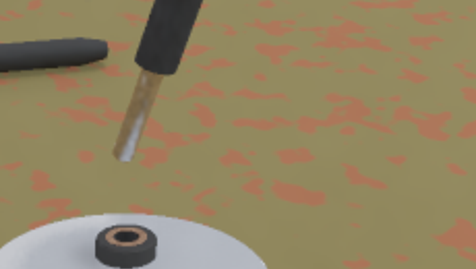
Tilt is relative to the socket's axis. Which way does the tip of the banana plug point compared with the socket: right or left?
Left
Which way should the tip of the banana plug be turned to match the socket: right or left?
Right
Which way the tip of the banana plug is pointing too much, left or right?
It points too much to the left.
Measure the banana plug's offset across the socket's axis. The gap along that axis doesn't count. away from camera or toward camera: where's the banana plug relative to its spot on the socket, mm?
away from camera, 10.6 mm
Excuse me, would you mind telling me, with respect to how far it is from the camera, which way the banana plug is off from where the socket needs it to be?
Too far from the camera
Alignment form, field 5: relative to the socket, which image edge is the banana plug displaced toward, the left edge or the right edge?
Left edge
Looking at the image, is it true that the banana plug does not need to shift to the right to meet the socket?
No
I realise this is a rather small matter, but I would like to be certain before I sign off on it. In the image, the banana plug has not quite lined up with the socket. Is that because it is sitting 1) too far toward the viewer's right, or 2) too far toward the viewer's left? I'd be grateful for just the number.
2
